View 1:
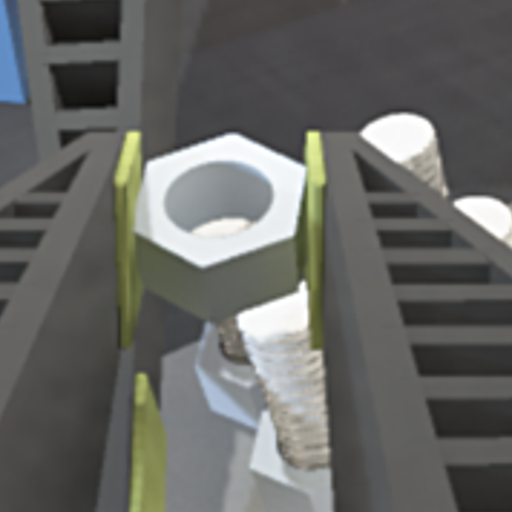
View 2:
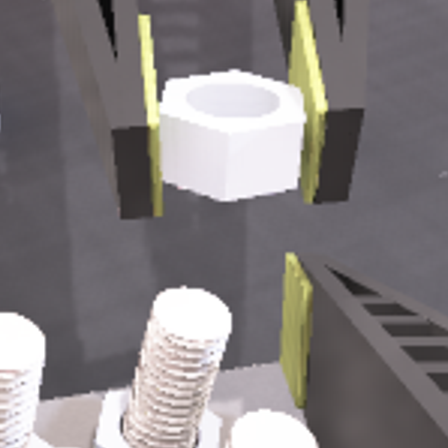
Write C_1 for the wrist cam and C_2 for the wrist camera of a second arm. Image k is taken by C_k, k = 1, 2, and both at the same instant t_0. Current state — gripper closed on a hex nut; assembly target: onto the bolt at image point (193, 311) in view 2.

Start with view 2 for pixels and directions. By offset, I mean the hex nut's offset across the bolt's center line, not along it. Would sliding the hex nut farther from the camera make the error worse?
Yes
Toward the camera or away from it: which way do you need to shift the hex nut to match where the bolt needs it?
Toward
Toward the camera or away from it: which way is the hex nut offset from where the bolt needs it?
Away
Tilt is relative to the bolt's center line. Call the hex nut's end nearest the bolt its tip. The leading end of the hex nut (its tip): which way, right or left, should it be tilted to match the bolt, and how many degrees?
Left, 10°
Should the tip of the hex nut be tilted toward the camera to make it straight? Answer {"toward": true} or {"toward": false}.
{"toward": false}
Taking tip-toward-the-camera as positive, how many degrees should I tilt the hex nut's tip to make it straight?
-5 degrees
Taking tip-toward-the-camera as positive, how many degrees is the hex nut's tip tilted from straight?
5 degrees
